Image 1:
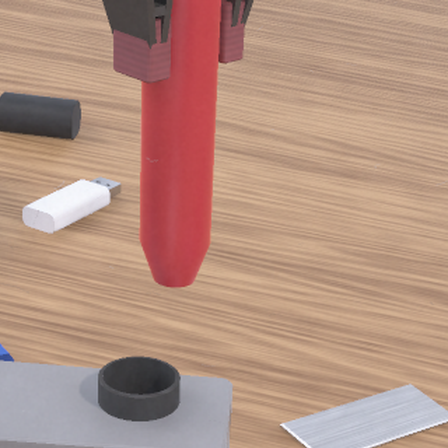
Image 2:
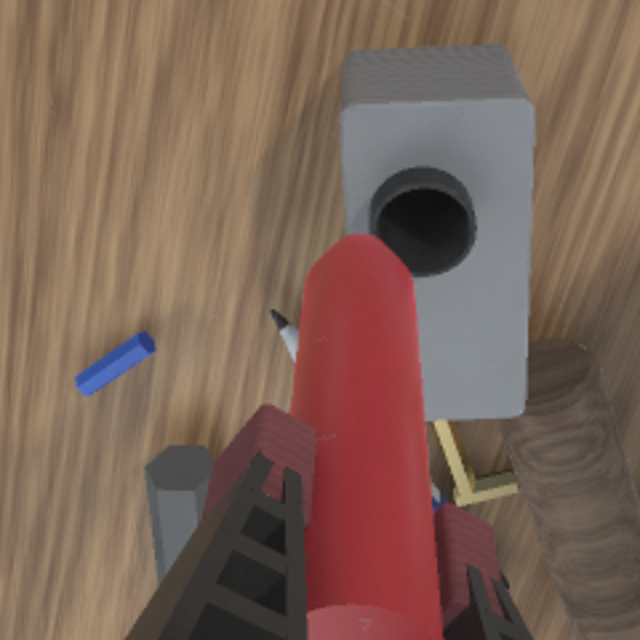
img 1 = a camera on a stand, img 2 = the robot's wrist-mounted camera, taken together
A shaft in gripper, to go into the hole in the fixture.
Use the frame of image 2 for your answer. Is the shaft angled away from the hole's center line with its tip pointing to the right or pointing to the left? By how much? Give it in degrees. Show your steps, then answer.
Tip at (359, 260)
50 mm back along its center line: (356, 435)
If it were straight, that would be at (356, 435)
The difference has a component of 0.0 px to the left
At about 7.06 px/mm, that's 0.0 / 7.06 = 0.0 mm
Its tail end leans asin(0.0 / 50) = 0° that way
Answer: 0 degrees
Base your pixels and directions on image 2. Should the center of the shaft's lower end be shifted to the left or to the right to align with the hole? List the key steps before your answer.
Tip at (359, 260), hole at (423, 231)
Gap along the axis ≈ 25.5 mm
Pushed straight in, it lands at (360, 200)
Its miss has a component of 60.6 px to the left
Scale that way ≈ 4.67 px/mm
Offset = 60.6 / 4.67 = 13.0 mm
Answer: right
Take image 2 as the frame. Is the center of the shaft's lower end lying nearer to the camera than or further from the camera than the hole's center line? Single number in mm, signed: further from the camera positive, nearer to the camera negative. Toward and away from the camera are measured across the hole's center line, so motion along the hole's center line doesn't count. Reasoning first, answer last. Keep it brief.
Image 2: tip at (359, 260), hole at (423, 231)
Image 1: tip at (174, 278), hole at (139, 375)
Let g be the gap along the axis, d the offset away from image 2's camera, and s the offset to the right in image 2
s ≈ -13.0 mm
In image 2 it looks 4.2 mm out along the axis: 0.47 g + 0.88 d + 0.06 s = 4.2
In image 1 it looks 28.1 mm out along the axis: 0.86 g + 0.05 d - 0.51 s = 28.1
Solving: g = 25.4 mm, d = -7.9 mm
Answer: -7.9
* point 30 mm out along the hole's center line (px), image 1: (140, 281)
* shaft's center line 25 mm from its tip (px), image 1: (176, 196)
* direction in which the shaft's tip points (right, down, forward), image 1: [-0.12, 0.84, 0.53]
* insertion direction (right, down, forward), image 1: [-0.12, 0.84, 0.53]
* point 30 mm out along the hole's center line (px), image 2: (431, 306)
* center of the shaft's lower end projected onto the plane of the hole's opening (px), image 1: (171, 355)
